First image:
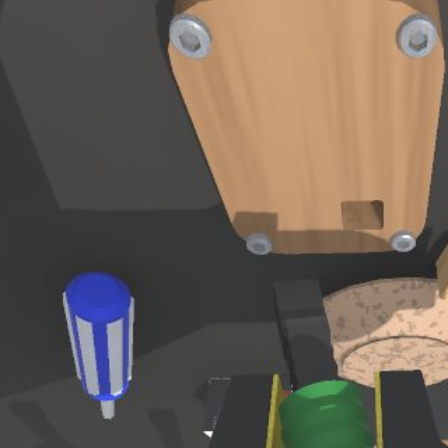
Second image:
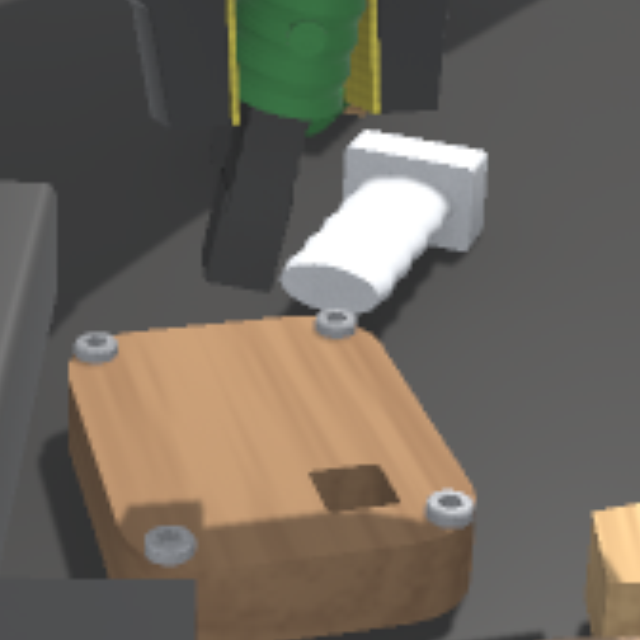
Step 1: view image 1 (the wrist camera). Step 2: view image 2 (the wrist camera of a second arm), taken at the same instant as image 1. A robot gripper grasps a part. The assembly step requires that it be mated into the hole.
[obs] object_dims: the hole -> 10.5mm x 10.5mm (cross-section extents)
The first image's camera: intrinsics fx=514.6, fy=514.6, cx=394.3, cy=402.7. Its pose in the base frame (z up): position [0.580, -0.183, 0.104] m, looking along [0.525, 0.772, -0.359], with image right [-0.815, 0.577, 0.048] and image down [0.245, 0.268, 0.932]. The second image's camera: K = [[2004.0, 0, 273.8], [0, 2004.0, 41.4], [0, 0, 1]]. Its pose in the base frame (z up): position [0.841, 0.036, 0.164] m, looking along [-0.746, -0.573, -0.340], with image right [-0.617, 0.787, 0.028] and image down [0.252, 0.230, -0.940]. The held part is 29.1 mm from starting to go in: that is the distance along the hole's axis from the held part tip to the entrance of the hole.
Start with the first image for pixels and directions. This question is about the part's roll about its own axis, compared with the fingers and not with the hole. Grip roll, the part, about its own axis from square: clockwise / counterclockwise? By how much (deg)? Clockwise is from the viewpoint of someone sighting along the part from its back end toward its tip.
10 degrees clockwise
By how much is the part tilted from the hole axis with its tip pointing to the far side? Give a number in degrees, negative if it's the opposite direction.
2
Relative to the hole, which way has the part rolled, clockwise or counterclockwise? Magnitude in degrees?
10 degrees clockwise
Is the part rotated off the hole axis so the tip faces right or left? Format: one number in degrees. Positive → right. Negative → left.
-12
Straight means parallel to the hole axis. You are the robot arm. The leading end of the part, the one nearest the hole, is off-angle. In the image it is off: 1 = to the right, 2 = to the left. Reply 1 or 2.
2
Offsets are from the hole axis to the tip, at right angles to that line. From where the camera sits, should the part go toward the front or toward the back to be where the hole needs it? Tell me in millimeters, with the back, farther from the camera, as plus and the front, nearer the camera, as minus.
+9 mm
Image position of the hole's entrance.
[362, 215]
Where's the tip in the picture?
[294, 292]
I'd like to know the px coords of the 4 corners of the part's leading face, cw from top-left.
[273, 281], [316, 277], [314, 302], [274, 306]
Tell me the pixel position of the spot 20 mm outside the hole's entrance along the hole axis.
[364, 282]
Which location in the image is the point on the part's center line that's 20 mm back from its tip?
[313, 374]
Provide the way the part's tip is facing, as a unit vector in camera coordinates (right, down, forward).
[-0.25, -0.90, 0.35]
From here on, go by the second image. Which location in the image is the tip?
[235, 274]
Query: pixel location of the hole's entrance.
[353, 487]
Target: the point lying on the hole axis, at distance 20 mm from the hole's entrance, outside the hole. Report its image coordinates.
[360, 359]
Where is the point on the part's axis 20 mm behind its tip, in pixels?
[267, 138]
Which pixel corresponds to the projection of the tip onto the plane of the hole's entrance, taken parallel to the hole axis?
[230, 460]
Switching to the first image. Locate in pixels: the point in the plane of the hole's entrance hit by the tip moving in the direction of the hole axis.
[297, 186]
